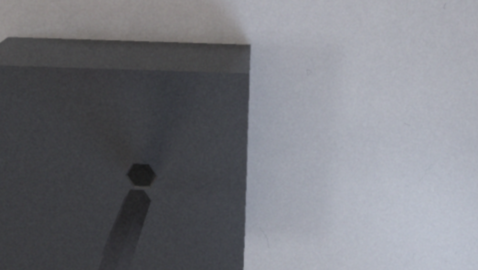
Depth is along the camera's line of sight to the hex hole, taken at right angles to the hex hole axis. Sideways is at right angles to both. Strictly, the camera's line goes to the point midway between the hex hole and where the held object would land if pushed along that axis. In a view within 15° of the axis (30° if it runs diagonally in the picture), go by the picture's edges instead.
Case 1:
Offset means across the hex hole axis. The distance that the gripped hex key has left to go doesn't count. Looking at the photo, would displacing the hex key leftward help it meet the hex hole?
Yes
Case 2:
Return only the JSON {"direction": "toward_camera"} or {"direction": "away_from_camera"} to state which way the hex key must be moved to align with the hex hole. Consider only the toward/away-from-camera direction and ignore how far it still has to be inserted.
{"direction": "toward_camera"}
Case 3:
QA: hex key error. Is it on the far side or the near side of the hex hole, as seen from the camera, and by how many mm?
Far side, 1.6 mm
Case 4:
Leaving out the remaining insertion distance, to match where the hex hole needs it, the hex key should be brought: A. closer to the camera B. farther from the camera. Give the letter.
A
